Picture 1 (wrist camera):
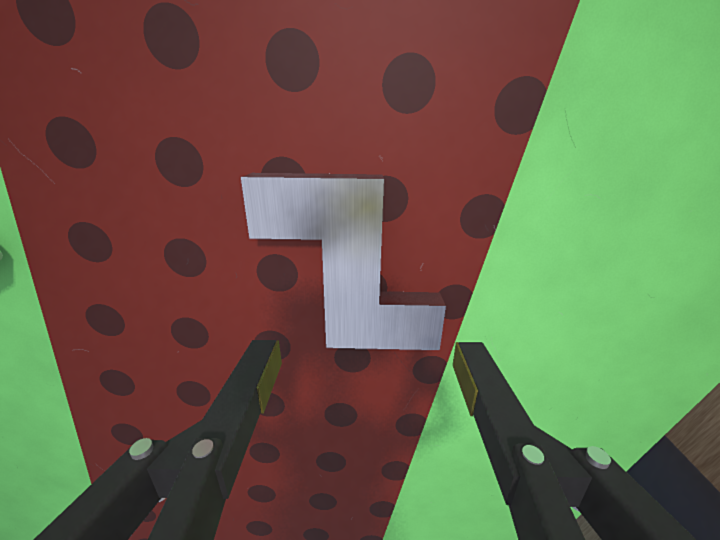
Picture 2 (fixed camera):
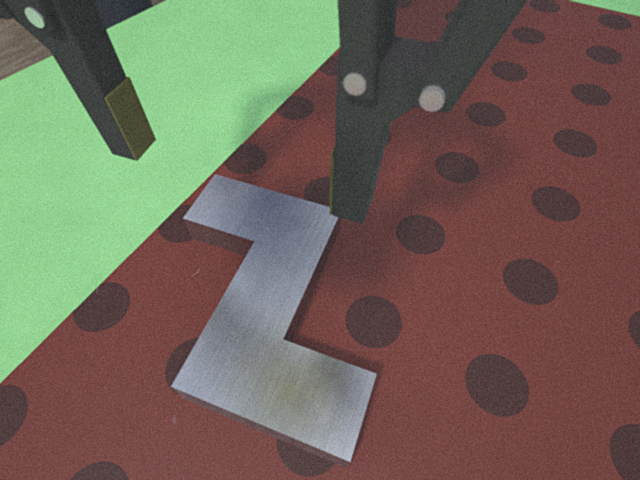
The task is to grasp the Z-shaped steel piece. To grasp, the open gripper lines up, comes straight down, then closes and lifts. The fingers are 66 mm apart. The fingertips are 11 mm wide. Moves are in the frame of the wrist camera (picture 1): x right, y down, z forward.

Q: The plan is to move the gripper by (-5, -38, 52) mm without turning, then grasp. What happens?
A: It's held firmly, and lifts cleanly.

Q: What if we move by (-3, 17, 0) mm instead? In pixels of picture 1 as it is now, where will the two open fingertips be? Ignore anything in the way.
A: (272, 395) and (445, 397)

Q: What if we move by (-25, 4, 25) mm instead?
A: (239, 345) and (383, 347)

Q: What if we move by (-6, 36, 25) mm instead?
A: (281, 415) and (424, 417)

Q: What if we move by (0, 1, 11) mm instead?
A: (287, 348) and (445, 350)

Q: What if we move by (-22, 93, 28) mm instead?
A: (248, 533) and (388, 536)

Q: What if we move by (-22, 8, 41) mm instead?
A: (258, 346) and (386, 348)

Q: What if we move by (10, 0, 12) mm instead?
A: (310, 344) and (468, 346)
